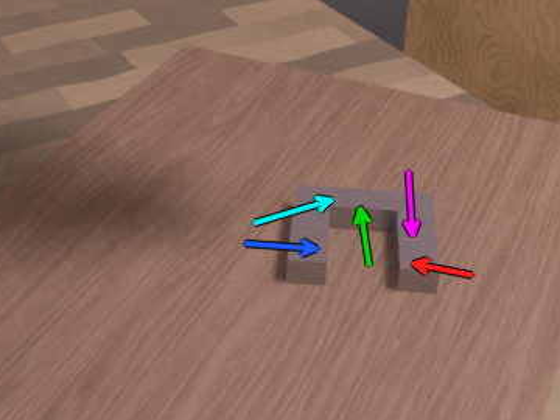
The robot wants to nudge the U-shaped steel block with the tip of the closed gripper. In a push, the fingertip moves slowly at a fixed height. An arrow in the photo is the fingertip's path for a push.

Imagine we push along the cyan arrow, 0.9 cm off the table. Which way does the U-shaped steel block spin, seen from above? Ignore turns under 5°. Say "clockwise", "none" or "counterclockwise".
clockwise

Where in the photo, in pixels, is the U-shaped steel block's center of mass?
(362, 230)

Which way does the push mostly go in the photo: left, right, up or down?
right

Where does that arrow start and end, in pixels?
From (255, 222) to (330, 200)
